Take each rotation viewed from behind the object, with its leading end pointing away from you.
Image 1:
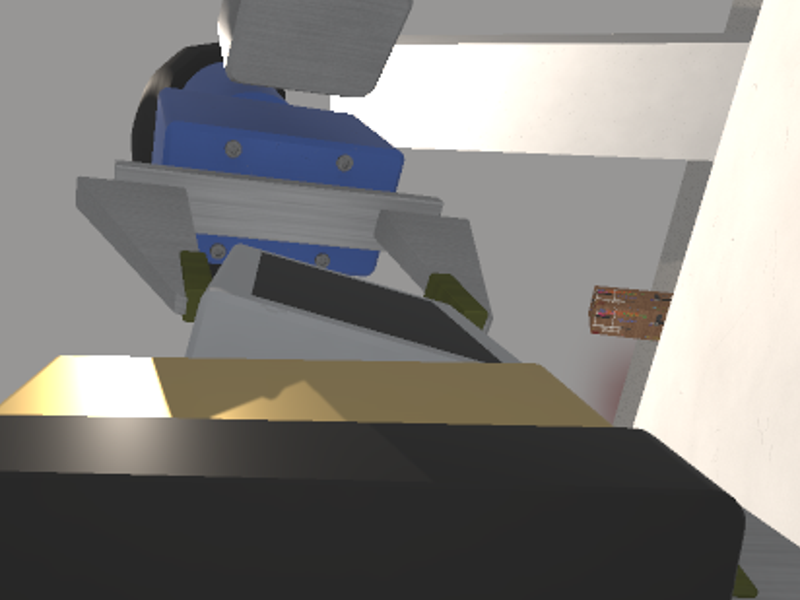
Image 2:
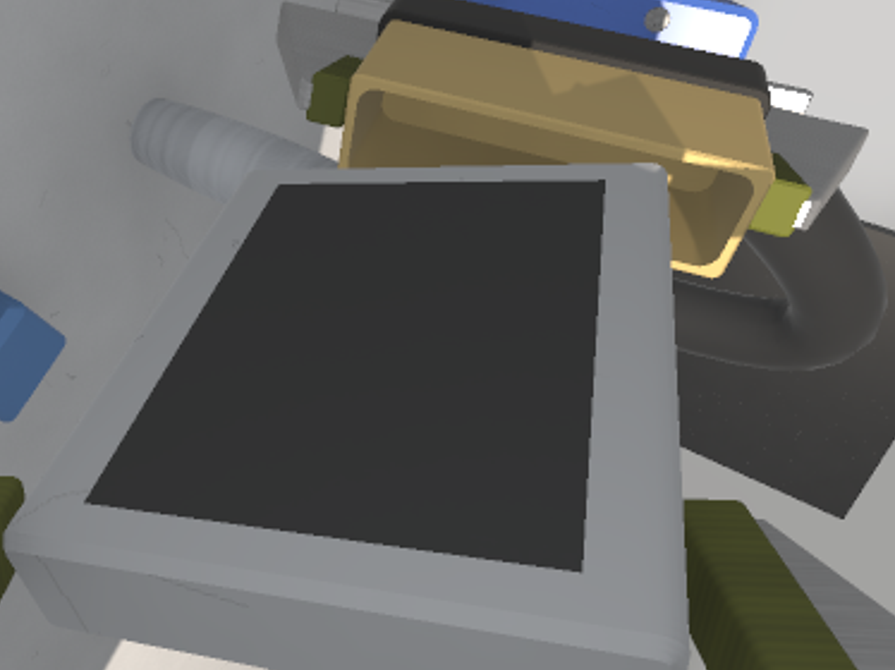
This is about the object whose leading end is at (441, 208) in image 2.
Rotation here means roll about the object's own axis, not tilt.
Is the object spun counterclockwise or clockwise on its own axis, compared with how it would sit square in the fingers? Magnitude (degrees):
9 degrees counterclockwise

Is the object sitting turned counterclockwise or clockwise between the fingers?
Counterclockwise
